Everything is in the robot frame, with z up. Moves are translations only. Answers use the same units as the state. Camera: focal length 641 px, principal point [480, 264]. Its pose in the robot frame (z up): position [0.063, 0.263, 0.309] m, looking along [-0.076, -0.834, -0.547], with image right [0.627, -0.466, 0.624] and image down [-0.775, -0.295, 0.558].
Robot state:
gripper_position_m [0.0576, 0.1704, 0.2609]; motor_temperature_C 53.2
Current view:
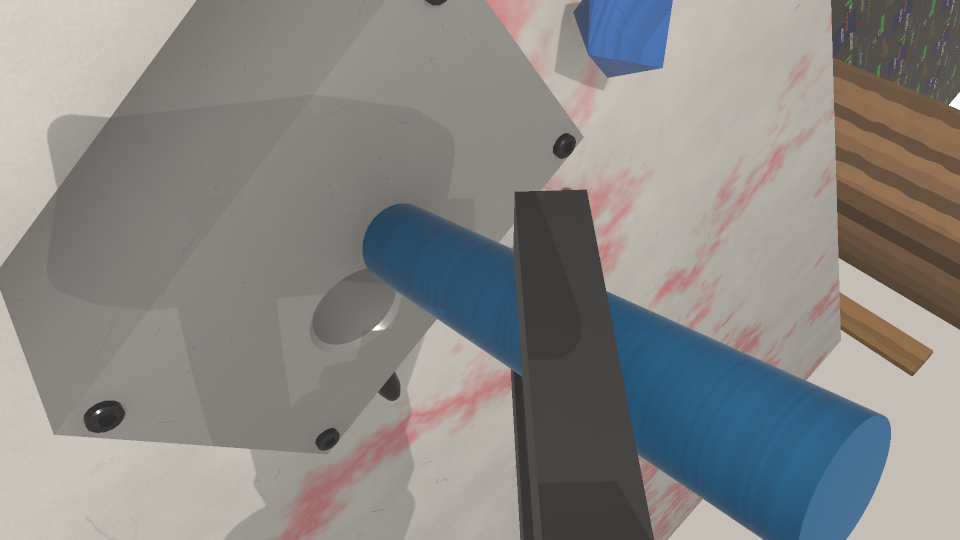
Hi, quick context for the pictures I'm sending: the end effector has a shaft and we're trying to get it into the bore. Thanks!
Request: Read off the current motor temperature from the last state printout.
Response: 53.2 C
